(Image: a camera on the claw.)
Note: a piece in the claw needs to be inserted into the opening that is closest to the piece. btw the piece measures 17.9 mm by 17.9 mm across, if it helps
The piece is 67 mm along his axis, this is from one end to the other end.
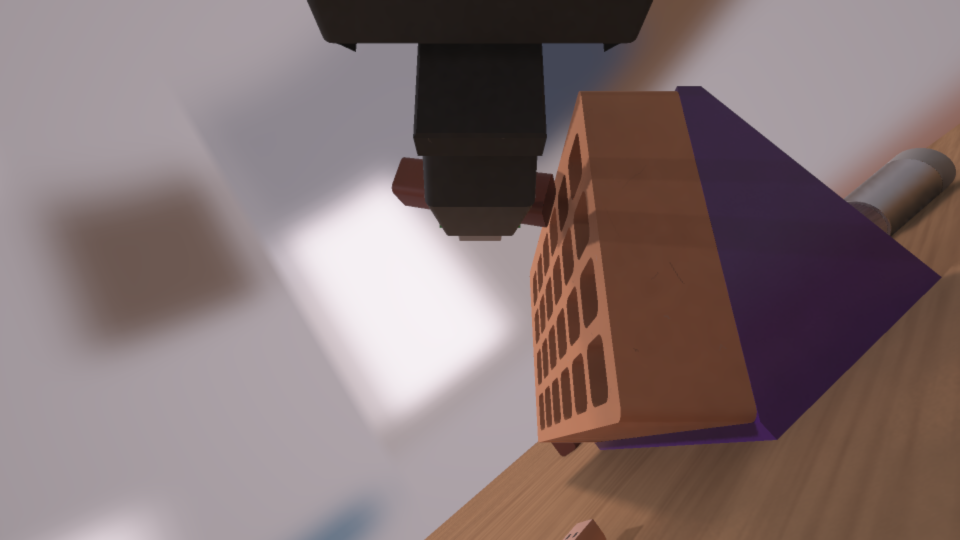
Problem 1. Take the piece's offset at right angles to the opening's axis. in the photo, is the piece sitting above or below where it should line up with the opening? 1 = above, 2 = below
1
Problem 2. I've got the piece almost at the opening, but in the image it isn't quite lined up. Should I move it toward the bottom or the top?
bottom
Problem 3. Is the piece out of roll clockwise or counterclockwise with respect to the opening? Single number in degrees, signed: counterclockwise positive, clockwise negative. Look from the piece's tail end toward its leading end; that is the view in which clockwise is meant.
-7
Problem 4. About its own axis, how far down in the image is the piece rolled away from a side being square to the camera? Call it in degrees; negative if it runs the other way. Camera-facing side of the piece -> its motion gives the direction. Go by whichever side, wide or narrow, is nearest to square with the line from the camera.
-25
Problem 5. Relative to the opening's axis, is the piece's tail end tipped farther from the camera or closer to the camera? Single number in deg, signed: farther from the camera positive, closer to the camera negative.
21
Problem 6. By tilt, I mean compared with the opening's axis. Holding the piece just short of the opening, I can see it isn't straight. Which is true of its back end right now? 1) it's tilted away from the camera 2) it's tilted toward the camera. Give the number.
1
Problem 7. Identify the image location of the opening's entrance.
[562, 203]
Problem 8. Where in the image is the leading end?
[549, 201]
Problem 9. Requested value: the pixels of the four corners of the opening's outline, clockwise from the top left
[565, 170], [569, 211], [560, 235], [557, 197]
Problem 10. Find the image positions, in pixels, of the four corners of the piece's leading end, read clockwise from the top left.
[552, 170], [556, 192], [547, 230], [541, 211]
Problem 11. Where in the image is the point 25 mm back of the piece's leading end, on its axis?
[491, 193]
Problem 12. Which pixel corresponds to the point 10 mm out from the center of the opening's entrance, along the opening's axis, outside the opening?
[538, 203]
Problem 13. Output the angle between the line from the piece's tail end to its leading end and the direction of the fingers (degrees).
105
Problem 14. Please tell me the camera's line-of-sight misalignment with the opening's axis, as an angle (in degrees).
79
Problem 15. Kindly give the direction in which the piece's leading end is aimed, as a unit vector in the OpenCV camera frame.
[0.93, 0.18, -0.33]
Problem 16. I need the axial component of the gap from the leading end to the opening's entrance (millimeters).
5.4
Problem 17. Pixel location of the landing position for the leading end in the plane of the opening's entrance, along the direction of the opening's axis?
[562, 201]
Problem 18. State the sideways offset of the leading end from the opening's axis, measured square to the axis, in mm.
1.1
